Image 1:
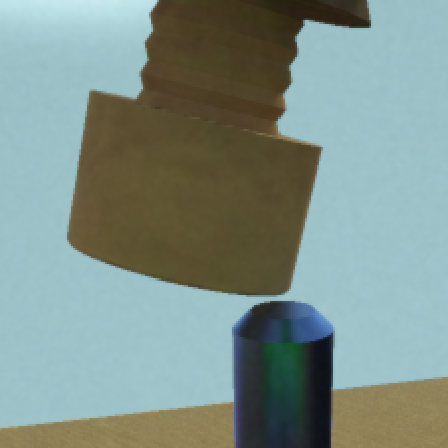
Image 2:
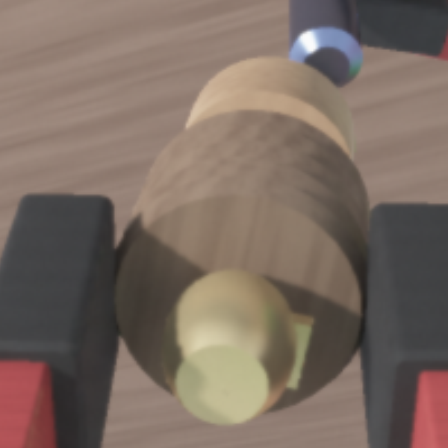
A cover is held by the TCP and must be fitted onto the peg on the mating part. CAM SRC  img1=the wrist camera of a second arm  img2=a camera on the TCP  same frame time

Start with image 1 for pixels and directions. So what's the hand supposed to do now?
Tilt the cover's rear end 13 degrees to the left and 6 degrees toward the viewer, pivoting on its leading end. Move the cover 0.89 cm to the right and 0.53 cm toward the viewer. Then push it straight on.
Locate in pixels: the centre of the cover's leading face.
[179, 265]
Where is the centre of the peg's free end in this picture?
[283, 309]
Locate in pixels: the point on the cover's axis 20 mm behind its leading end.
[226, 25]
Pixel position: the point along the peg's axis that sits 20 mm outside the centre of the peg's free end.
[283, 57]
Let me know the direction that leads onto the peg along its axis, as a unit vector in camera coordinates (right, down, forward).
[-0.02, 0.90, 0.44]
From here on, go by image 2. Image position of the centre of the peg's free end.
[326, 66]
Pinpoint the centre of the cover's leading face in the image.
[271, 134]
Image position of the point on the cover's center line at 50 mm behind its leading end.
[225, 368]
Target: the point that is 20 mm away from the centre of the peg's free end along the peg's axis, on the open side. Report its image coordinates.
[333, 169]
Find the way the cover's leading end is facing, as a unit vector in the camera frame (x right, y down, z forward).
[0.06, -0.31, 0.95]
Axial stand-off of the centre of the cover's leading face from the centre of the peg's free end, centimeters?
0.25 cm
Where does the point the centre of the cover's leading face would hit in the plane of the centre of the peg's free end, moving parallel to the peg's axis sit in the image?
[271, 122]
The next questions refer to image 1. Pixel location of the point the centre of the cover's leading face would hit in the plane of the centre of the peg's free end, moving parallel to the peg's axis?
[180, 293]
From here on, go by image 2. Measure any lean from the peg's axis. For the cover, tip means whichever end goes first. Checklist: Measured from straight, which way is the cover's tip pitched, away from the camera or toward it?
The tip is pitched 14° away from the camera.
